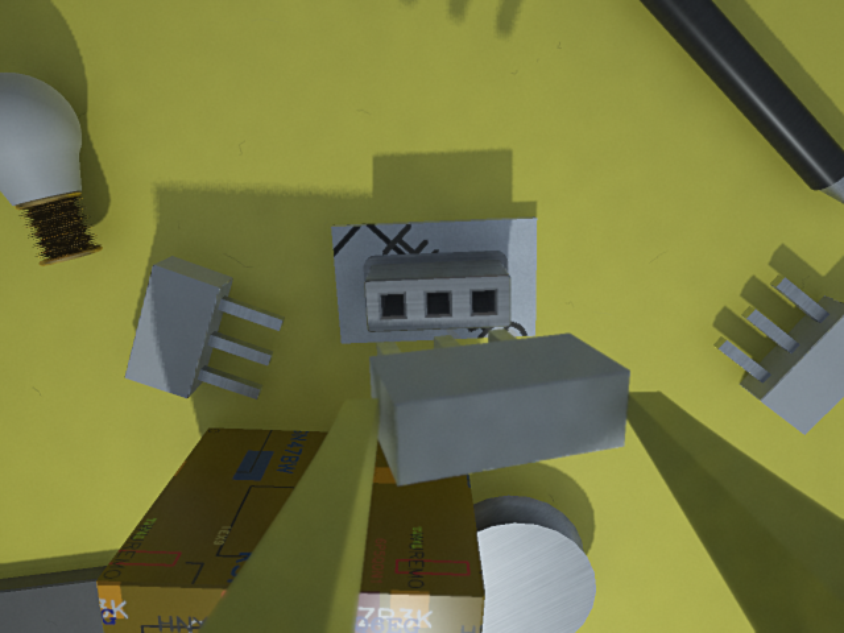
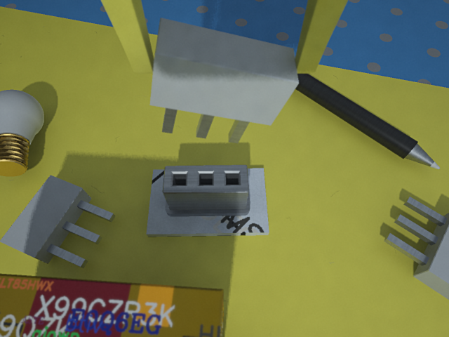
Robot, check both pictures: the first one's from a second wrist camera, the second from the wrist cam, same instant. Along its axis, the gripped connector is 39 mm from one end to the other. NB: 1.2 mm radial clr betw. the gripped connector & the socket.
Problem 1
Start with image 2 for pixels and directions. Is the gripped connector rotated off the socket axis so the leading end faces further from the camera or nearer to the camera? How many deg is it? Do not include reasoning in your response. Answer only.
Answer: 2° further
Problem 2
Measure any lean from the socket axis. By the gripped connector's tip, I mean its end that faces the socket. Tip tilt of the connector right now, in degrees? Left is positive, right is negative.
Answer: +15°
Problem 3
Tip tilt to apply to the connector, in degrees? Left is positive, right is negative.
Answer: -15°
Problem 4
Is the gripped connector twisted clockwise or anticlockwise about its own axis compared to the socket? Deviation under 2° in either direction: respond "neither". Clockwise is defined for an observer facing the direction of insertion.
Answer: neither
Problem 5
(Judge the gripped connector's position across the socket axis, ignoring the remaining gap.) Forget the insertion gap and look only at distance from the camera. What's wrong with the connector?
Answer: Too far from the camera.
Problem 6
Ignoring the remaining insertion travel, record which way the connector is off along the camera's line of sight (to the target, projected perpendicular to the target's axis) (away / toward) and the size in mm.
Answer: Away, 1 mm
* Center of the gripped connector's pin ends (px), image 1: [442, 343]
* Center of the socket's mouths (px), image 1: [438, 304]
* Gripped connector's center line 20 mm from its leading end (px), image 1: [475, 380]
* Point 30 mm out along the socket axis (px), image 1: [441, 341]
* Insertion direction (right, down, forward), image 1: [0.00, -0.29, 0.96]
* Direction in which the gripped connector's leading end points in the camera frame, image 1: [-0.26, -0.28, 0.92]
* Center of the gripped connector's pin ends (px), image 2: [201, 133]
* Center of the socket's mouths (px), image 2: [205, 178]
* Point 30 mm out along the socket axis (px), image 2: [201, 141]
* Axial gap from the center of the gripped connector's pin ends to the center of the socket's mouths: 34 mm
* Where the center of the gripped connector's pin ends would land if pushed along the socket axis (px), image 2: [205, 176]
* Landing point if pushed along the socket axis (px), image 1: [438, 301]
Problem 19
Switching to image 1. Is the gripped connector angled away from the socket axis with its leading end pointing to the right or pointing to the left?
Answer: Left
